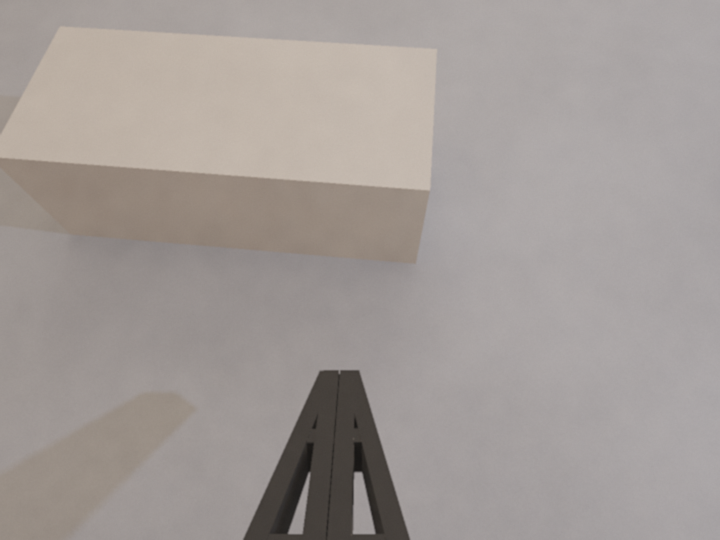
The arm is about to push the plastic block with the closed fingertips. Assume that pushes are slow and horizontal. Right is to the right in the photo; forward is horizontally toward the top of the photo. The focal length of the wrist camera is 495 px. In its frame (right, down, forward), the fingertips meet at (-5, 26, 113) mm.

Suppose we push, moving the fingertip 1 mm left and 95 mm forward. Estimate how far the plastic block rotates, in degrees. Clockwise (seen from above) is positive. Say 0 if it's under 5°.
-32
